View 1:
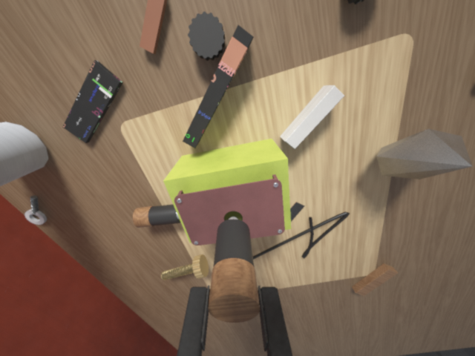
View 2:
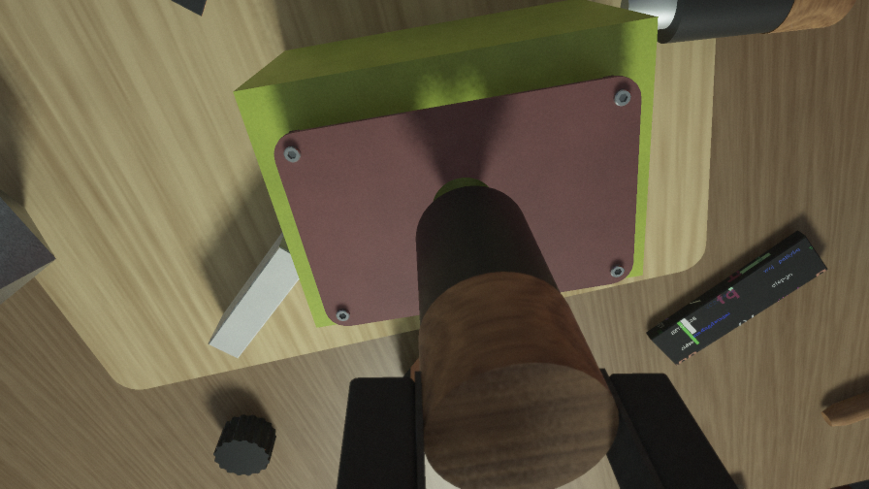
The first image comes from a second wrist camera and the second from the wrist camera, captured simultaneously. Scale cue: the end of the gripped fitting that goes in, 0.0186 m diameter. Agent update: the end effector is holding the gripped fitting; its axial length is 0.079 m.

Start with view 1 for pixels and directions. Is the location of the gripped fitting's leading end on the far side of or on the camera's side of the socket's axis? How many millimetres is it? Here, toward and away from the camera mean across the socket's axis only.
0.0 mm
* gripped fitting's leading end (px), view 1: [233, 220]
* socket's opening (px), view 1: [233, 218]
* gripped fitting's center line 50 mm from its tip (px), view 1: [233, 265]
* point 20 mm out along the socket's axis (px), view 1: [233, 233]
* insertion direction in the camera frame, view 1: [0.01, -0.47, 0.88]
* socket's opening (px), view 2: [464, 207]
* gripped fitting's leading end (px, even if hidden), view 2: [464, 211]
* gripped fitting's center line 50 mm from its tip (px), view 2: [491, 317]
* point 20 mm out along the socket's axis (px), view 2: [472, 240]
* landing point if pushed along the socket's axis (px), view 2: [464, 207]
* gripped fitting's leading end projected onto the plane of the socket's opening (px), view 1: [233, 218]
